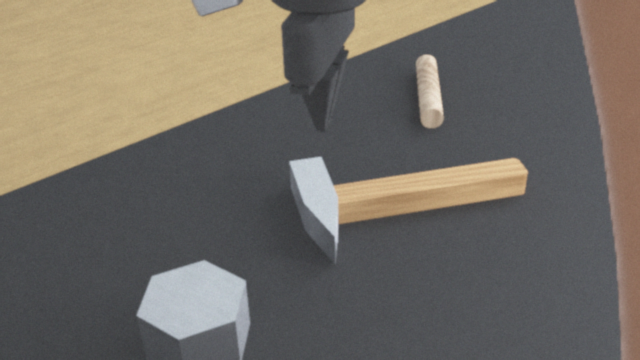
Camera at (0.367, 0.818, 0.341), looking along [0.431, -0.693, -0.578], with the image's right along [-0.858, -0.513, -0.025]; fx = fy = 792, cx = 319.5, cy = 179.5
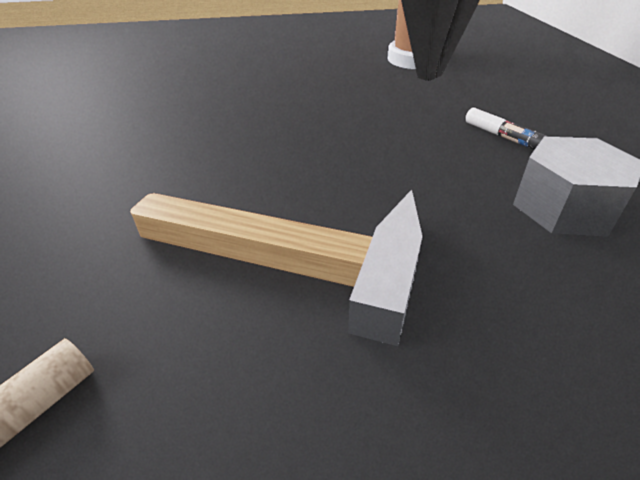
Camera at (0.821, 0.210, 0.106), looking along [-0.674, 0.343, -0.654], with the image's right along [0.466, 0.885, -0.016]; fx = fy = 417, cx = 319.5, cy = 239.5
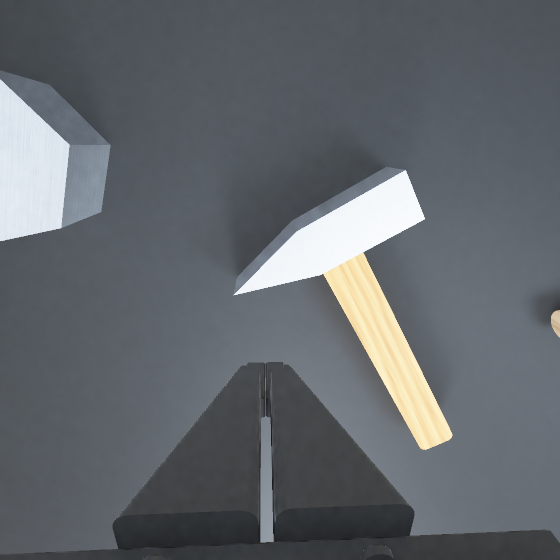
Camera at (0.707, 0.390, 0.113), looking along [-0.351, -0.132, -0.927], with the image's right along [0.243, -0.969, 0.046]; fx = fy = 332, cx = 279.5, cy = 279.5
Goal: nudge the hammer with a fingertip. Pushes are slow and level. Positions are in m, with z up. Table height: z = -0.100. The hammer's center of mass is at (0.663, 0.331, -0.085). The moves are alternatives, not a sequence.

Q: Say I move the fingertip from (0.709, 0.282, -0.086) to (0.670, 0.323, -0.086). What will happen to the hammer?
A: It slides along with almost no turn.

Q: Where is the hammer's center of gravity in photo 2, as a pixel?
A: (376, 264)

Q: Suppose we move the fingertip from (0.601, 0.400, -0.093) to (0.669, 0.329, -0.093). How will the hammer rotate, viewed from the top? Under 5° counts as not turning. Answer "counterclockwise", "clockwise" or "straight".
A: clockwise

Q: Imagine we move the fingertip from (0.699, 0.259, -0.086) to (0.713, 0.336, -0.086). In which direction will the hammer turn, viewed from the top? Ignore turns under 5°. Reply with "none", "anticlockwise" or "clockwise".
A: anticlockwise

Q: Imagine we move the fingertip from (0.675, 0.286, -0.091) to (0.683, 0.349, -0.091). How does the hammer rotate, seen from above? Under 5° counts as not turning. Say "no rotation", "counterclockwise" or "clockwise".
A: counterclockwise

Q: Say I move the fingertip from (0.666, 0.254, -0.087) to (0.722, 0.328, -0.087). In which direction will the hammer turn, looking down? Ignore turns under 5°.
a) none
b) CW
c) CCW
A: c

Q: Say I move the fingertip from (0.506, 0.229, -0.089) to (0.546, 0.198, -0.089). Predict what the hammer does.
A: It slides, and turns counterclockwise by about 15° (seen from above).

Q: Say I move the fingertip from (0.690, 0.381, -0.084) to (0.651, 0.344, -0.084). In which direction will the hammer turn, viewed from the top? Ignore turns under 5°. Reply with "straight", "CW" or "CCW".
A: CCW

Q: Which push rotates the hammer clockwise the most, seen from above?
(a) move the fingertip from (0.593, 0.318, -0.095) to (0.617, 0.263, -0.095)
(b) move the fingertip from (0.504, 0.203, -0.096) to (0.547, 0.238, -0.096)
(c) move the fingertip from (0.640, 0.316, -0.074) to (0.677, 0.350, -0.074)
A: (c)
